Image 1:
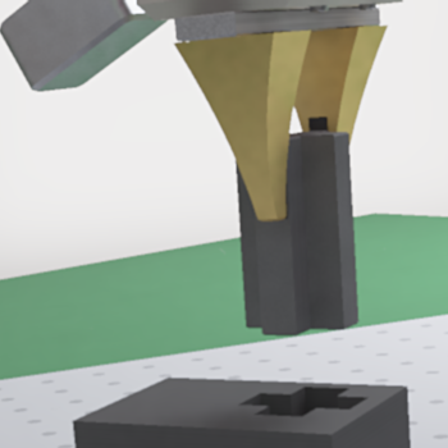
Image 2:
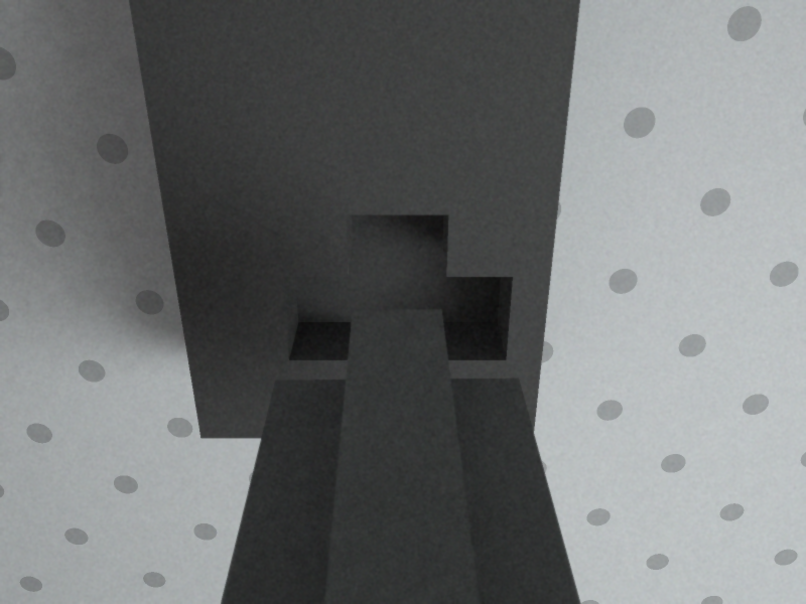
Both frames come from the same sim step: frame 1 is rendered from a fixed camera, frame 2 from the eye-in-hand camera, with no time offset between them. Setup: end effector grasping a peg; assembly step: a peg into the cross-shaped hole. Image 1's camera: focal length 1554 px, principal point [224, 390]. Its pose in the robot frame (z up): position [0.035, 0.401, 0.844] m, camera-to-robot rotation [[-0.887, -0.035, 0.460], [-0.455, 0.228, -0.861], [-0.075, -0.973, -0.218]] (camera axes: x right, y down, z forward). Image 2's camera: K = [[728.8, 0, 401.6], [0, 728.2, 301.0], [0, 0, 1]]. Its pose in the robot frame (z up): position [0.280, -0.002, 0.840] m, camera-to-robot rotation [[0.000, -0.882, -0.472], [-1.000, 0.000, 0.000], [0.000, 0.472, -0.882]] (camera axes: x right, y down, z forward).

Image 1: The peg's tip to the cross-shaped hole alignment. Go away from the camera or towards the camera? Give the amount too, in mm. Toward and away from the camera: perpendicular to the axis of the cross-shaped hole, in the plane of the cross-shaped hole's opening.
0.3 mm away
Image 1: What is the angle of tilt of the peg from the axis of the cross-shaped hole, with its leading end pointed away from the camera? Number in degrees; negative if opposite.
-1
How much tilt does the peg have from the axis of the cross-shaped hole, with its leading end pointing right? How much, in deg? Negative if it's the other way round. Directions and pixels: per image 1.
0
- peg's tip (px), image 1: [302, 326]
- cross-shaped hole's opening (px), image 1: [303, 401]
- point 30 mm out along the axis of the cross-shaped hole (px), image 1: [296, 300]
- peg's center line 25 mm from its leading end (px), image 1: [297, 240]
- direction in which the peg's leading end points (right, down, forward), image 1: [0.07, 0.98, 0.21]
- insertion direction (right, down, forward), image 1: [0.07, 0.97, 0.22]
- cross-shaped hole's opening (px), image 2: [397, 319]
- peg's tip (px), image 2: [397, 410]
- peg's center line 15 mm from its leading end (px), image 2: [398, 490]
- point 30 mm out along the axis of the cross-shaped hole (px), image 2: [396, 441]
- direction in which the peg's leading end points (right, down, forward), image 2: [-0.01, -0.47, 0.88]
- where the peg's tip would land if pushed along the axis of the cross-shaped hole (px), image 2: [398, 325]
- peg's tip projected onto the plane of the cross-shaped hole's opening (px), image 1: [307, 401]
